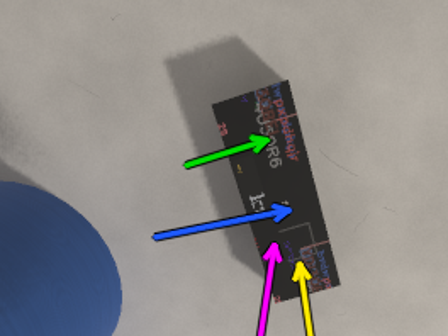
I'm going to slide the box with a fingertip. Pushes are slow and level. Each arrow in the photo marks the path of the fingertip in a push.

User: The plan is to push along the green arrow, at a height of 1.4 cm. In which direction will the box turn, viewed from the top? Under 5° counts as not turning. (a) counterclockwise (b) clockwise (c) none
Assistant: b
